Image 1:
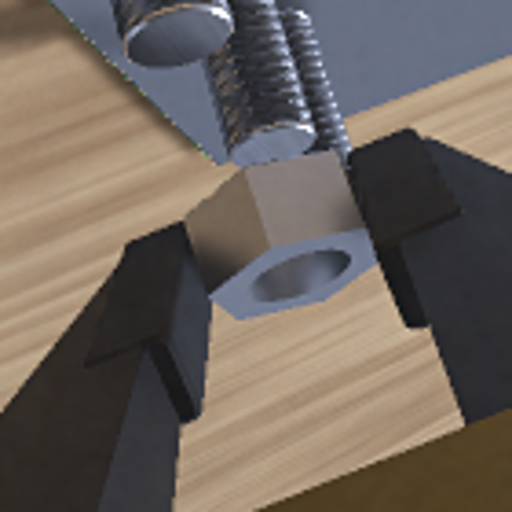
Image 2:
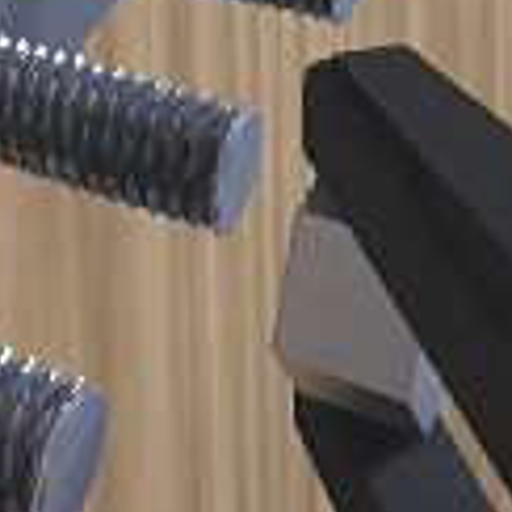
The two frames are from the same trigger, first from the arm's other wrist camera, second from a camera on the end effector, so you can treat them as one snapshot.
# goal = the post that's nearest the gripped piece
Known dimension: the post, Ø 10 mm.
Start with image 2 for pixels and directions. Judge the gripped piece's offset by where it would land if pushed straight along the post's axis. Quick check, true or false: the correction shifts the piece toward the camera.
False
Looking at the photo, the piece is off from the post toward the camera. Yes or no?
Yes
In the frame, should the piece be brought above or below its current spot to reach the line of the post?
Above
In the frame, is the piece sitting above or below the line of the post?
Below
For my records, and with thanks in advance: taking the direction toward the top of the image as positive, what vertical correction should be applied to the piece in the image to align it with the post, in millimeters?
+4.0 mm
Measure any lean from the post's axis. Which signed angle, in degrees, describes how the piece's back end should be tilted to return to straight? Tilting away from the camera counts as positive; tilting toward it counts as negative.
+4°
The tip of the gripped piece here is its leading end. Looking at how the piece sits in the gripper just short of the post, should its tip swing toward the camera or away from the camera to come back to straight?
Its tip should swing 4° toward the camera.
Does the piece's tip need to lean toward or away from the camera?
It needs to lean toward the camera.
